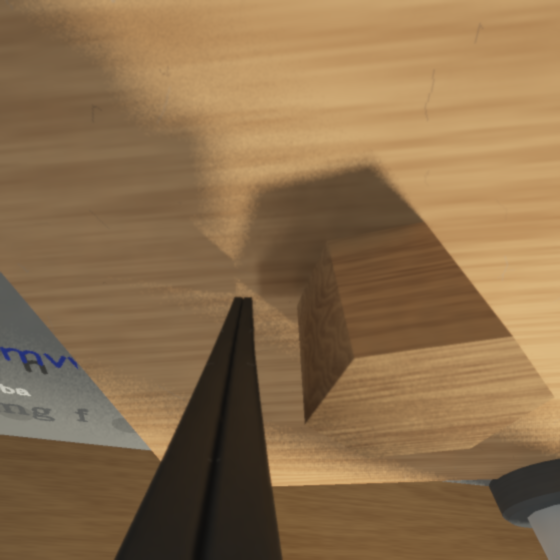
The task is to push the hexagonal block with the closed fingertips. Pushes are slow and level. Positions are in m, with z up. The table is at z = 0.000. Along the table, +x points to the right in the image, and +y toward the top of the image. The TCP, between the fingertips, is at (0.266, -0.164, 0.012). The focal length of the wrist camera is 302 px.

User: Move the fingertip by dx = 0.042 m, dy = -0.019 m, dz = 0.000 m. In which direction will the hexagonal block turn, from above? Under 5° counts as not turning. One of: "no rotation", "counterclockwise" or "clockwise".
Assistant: counterclockwise
